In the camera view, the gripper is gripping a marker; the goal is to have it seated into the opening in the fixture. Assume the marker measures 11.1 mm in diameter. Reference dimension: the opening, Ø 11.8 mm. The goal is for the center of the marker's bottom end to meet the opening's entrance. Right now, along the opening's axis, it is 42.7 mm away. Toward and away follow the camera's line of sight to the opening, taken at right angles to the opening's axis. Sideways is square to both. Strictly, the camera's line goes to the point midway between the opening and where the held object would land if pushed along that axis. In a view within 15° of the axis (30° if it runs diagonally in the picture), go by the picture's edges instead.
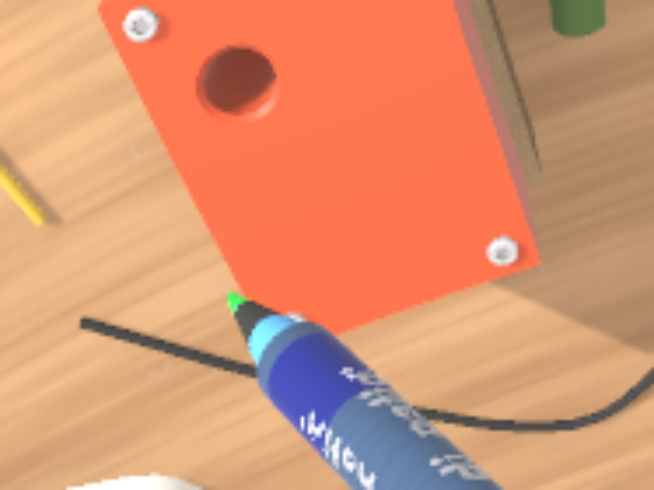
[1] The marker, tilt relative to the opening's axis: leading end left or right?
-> left
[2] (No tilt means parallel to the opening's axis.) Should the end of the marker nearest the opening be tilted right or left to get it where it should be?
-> right
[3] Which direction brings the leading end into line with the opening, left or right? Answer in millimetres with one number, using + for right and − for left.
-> -5.4
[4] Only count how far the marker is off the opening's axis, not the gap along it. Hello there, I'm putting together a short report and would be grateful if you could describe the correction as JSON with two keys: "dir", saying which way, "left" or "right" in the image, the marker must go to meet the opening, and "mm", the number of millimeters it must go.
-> {"dir": "left", "mm": 5.4}
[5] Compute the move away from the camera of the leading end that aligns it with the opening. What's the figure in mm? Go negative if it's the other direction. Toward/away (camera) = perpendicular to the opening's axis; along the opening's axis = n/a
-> -11.6
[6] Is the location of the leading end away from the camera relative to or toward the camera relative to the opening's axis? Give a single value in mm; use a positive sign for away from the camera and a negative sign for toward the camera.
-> 11.6
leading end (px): (230, 296)
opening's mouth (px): (238, 84)
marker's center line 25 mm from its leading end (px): (306, 372)
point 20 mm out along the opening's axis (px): (224, 140)
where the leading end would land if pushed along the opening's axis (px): (256, 153)
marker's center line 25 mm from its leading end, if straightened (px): (214, 411)
